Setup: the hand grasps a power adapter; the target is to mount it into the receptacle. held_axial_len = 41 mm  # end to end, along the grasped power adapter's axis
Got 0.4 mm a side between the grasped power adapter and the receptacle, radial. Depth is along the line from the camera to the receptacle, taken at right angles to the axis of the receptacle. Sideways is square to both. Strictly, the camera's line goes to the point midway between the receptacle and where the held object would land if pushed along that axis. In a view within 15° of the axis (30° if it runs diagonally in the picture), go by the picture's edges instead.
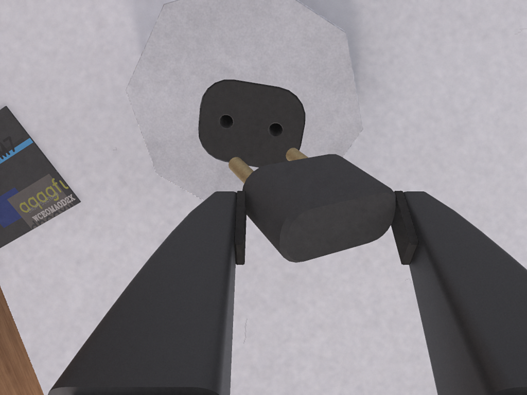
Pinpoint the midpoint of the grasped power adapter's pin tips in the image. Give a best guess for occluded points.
(263, 158)
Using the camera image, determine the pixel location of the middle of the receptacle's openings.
(250, 125)
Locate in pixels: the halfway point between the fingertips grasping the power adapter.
(318, 201)
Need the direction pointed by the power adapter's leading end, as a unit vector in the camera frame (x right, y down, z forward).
[-0.44, -0.45, 0.78]
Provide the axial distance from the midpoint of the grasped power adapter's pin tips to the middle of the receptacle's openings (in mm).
36.5
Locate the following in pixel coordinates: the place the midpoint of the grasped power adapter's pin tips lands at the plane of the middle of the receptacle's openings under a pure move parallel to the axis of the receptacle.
(273, 127)
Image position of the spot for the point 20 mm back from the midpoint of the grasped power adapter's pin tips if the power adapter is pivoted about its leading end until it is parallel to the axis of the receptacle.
(256, 183)
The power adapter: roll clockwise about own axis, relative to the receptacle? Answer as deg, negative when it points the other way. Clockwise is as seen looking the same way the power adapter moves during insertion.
-7
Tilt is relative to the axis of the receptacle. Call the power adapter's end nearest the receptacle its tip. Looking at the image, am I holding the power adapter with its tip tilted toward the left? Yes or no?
Yes
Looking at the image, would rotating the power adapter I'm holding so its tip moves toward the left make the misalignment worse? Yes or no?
Yes
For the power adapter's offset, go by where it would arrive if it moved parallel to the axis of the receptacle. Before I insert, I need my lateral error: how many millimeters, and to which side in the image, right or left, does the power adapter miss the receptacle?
8.1 mm, right
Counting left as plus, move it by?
8.1 mm
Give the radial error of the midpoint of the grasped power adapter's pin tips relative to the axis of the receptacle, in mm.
8.5
